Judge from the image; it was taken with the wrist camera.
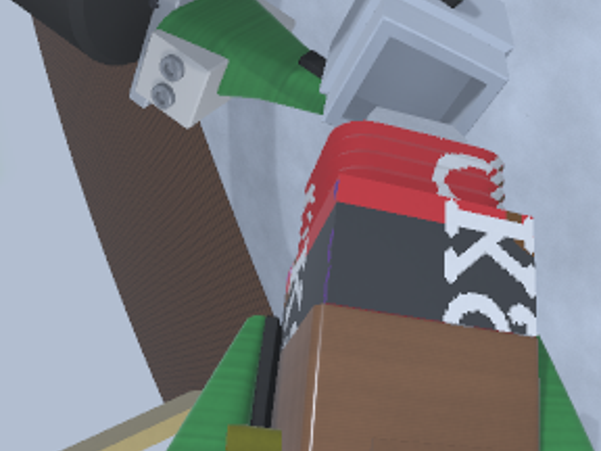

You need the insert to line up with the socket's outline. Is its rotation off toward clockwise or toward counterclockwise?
It's off toward counterclockwise.
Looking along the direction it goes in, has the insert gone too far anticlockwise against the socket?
Yes
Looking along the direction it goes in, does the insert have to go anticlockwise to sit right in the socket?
No
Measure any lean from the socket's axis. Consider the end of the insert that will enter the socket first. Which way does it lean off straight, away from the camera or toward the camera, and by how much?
Toward the camera, 18.2°
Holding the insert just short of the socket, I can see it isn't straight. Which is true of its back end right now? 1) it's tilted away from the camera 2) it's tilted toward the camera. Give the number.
1
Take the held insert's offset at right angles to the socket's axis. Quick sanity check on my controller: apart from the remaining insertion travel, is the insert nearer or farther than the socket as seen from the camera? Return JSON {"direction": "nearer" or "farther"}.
{"direction": "farther"}
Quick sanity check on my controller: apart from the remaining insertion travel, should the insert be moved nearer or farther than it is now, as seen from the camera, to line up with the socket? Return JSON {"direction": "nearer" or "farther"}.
{"direction": "nearer"}
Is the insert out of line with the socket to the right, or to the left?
left
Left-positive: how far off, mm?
1.7 mm
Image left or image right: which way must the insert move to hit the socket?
Image right
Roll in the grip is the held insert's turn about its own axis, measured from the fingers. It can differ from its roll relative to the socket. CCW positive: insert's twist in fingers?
-18.0°
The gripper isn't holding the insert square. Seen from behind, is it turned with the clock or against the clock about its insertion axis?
It's turned with the clock.
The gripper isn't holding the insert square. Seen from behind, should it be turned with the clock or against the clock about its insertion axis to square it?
It should be turned against the clock.
